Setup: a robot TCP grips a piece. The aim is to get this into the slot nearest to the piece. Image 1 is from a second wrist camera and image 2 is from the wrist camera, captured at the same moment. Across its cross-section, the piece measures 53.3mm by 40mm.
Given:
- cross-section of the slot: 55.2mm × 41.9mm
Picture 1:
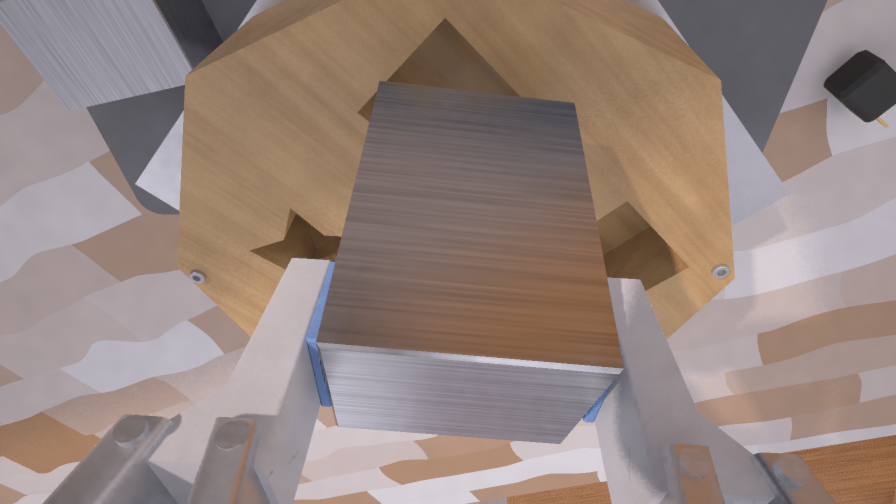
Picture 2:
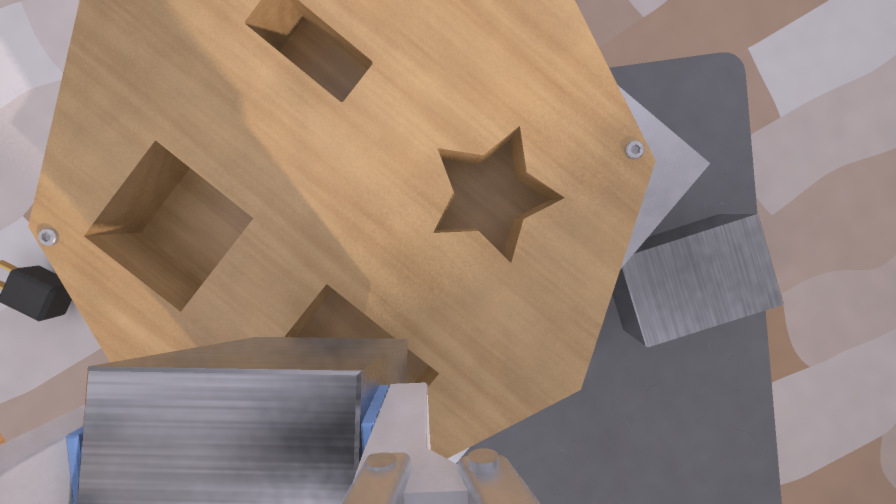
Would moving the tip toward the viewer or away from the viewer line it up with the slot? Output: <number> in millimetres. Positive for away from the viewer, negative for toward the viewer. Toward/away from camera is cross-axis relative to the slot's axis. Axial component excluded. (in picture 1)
3

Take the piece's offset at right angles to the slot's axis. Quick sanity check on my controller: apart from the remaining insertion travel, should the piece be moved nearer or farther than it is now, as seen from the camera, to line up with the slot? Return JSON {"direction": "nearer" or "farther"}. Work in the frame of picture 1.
{"direction": "farther"}

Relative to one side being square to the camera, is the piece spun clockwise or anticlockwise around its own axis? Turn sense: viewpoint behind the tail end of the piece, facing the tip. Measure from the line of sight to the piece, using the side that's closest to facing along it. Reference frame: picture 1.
clockwise

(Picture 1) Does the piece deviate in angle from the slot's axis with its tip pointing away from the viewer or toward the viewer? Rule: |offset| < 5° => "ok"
toward

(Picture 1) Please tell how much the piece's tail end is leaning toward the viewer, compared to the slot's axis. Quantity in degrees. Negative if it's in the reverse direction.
-10

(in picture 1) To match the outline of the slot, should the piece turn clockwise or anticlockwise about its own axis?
clockwise

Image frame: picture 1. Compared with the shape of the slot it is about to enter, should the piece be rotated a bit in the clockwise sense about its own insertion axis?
Yes

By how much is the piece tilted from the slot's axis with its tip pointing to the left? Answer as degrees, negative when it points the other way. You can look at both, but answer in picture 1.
0

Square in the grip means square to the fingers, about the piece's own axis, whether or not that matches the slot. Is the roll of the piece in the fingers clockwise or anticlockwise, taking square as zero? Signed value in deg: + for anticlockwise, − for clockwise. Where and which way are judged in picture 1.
-3

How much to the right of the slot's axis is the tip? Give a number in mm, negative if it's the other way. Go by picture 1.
3

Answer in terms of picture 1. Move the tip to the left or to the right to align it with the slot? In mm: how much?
left, 3 mm

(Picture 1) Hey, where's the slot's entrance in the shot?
(460,126)

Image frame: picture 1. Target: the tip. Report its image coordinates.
(468,147)

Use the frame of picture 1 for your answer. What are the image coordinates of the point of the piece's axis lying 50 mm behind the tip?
(464,282)

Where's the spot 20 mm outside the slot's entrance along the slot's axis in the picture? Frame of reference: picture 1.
(459,157)

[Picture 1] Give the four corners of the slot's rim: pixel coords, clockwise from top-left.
(445,17), (561,140), (472,209), (357,112)

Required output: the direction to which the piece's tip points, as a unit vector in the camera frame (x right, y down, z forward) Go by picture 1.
[0.04, -0.78, 0.62]

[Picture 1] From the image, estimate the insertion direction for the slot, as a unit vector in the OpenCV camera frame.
[0.04, -0.66, 0.75]

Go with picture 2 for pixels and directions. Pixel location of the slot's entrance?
(349,370)

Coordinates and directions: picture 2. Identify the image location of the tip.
(330,395)

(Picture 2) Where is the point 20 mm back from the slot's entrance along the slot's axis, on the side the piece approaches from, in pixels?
(336,388)

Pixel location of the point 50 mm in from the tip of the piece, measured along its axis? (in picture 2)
(276,434)

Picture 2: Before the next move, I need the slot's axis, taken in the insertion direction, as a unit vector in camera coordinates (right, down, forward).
[0.01, -0.08, 1.00]

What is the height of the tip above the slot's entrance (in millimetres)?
19 mm

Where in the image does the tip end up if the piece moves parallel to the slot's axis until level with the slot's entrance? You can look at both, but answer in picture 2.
(342,377)

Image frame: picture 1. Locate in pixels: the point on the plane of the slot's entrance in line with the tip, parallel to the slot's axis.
(469,119)

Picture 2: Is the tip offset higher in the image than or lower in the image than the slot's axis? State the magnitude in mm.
lower, 3 mm
